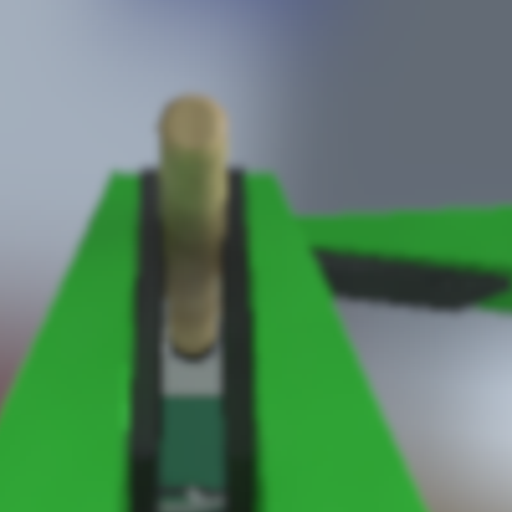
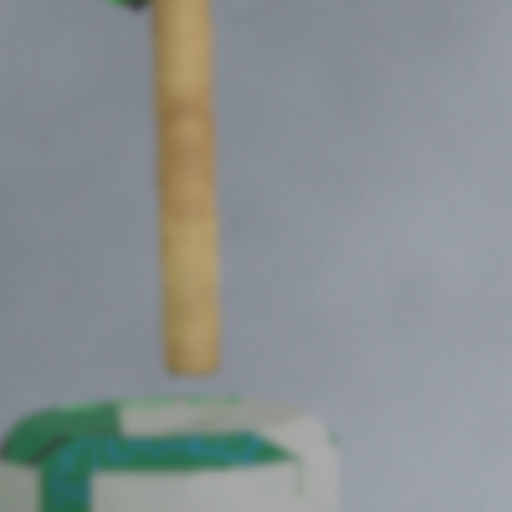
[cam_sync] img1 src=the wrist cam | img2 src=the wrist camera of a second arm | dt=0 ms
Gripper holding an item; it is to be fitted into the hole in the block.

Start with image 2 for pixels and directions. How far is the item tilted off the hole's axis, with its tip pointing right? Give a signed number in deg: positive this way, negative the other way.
0
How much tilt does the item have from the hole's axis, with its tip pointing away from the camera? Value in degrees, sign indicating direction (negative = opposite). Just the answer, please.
0
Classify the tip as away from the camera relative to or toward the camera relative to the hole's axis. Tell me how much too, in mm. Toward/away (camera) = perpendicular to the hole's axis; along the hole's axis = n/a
0.0 mm
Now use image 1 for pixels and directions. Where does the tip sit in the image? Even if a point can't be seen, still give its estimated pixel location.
(192, 331)
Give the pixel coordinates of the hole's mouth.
(192, 338)
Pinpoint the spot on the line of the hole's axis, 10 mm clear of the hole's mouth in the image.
(192, 318)
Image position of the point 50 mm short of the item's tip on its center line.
(192, 197)
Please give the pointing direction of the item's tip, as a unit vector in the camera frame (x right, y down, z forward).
[-0.01, 0.26, 0.97]
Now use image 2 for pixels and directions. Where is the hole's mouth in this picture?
(192, 417)
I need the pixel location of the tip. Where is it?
(192, 374)
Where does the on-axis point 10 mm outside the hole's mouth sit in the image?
(189, 289)
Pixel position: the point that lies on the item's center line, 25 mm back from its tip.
(181, 40)
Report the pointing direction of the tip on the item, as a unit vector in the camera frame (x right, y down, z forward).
[0.04, 0.97, 0.24]
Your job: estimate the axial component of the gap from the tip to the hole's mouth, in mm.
3.4 mm
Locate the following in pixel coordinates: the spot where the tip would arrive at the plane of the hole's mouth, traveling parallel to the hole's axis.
(193, 417)
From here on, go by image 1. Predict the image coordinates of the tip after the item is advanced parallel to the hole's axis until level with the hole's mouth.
(192, 338)
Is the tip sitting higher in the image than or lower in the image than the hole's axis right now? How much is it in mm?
0.0 mm
